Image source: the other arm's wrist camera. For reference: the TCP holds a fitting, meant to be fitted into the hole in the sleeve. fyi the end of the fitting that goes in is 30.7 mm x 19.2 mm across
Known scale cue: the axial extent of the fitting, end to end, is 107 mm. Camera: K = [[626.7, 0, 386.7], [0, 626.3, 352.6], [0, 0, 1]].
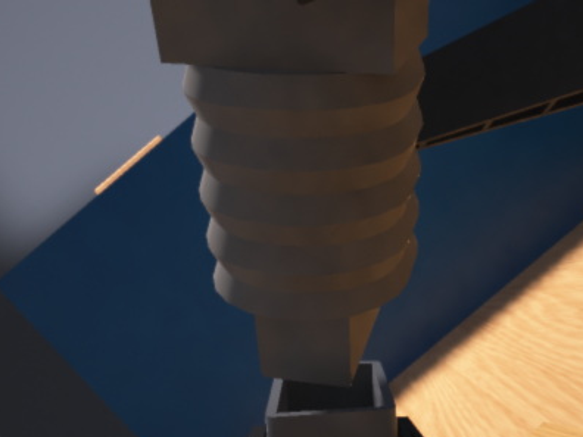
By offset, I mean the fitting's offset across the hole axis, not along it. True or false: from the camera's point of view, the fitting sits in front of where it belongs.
False
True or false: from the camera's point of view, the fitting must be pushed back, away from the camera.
False
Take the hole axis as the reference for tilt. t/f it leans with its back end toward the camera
true
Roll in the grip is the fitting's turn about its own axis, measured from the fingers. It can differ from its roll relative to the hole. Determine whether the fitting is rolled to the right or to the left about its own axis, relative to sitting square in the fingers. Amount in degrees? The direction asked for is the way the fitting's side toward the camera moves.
left, 16°
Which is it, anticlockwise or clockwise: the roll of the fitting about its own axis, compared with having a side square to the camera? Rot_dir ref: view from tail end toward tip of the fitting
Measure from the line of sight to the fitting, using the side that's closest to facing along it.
clockwise
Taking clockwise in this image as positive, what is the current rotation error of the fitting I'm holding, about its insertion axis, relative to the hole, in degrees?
+17°
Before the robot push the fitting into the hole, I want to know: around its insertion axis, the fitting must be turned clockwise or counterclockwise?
Counterclockwise
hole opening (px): (329, 385)
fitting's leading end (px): (325, 344)
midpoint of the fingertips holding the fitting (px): (292, 80)
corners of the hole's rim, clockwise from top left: (285, 368), (372, 363), (385, 406), (276, 413)
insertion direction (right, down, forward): [0.03, 0.97, 0.25]
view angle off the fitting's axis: 56°
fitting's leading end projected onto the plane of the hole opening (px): (327, 375)
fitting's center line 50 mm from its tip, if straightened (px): (311, 110)
